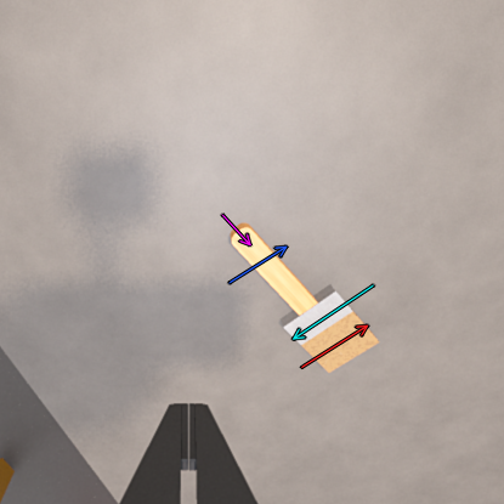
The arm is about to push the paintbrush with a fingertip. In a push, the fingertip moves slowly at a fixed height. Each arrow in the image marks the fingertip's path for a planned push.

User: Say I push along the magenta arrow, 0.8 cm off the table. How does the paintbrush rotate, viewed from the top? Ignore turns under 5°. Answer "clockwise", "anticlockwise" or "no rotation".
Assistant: no rotation
